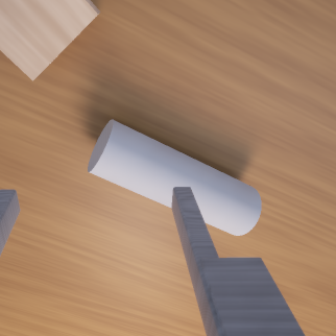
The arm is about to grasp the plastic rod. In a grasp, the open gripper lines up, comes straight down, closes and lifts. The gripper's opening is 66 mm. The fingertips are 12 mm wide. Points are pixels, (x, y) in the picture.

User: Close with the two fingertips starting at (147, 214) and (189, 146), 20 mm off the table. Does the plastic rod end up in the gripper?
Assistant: Yes.
